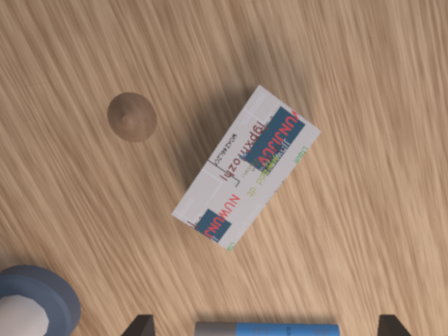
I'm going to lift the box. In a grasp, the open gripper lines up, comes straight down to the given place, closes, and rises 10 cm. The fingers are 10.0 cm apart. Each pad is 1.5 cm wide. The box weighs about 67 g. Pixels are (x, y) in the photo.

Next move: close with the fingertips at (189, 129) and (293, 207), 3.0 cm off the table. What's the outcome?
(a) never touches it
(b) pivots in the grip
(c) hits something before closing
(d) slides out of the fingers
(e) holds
e
